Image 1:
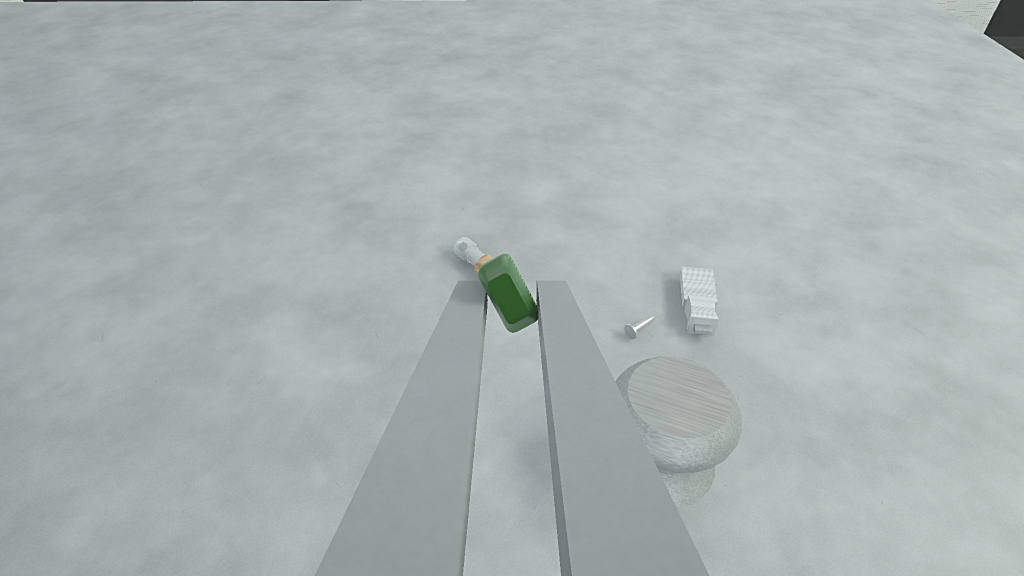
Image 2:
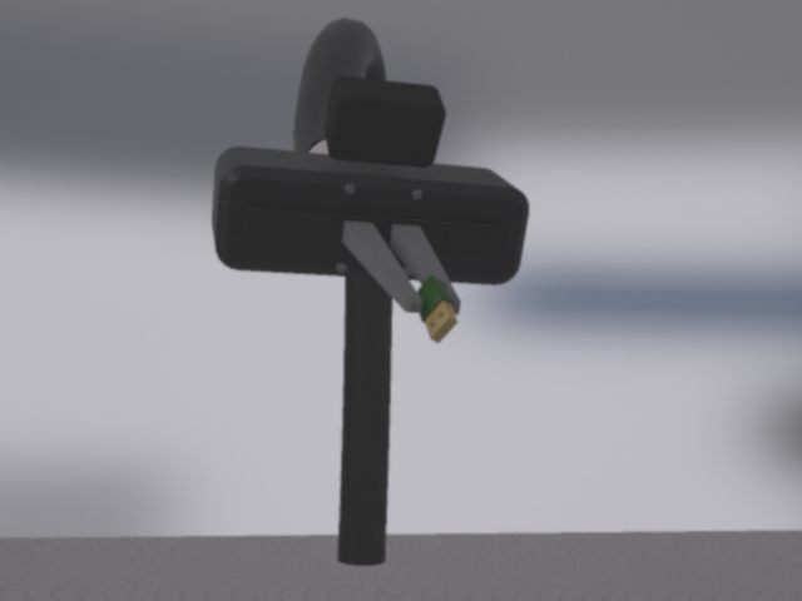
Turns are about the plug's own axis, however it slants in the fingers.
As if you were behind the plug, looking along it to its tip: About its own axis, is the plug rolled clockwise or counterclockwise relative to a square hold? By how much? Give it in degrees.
Counterclockwise, 28°
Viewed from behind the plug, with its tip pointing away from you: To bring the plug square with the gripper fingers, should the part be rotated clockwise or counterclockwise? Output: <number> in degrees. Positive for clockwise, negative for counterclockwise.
28
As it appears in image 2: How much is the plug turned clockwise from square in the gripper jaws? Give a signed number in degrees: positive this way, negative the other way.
28
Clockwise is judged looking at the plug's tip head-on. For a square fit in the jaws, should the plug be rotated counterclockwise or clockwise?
Counterclockwise
